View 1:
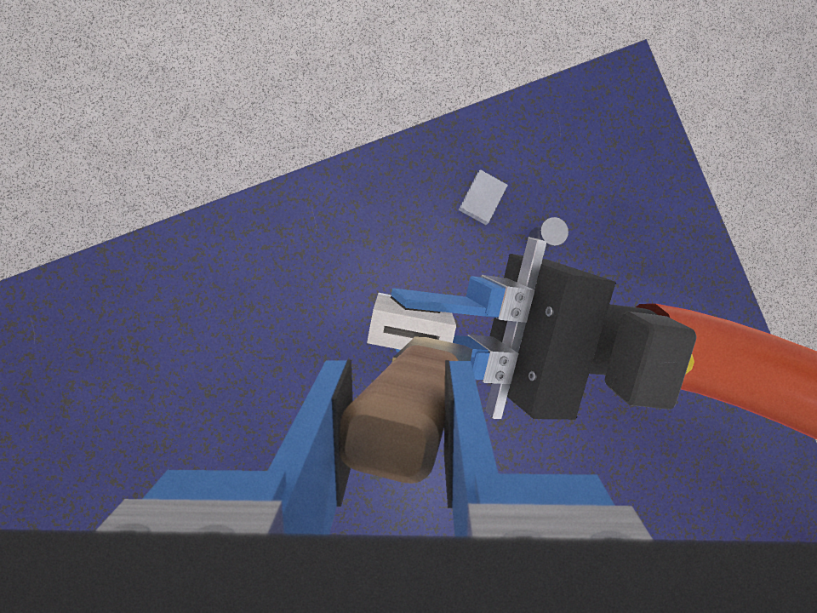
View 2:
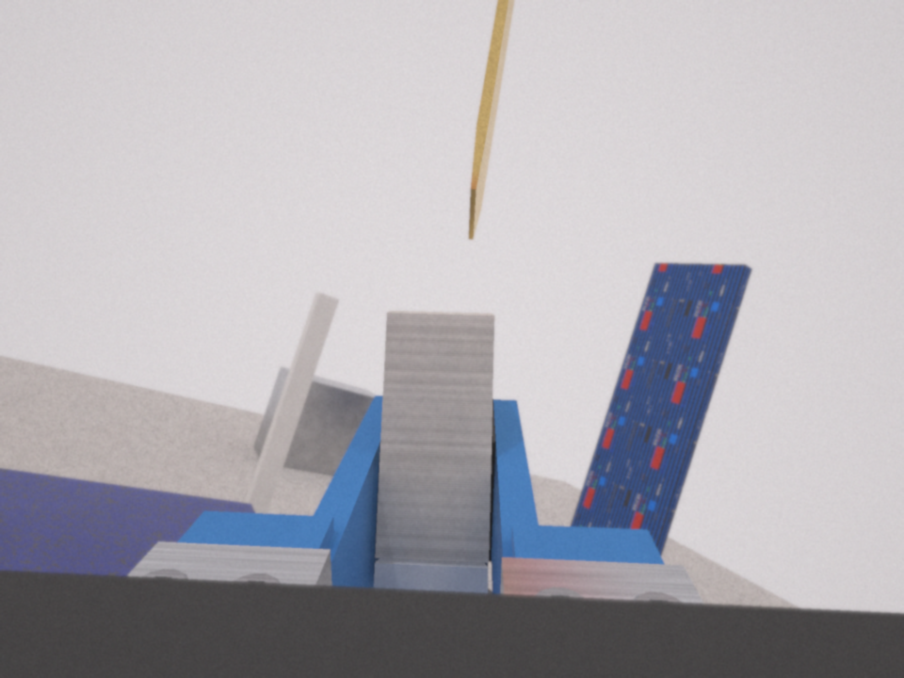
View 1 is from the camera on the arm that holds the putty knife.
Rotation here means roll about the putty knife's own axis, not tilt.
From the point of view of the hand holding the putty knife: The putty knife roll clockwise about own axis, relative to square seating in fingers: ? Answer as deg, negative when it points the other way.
11.1

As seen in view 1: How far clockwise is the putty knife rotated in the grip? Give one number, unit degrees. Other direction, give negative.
11.1

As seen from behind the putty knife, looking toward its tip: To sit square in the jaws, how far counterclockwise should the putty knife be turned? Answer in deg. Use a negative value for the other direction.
11.1

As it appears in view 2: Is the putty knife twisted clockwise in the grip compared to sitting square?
No
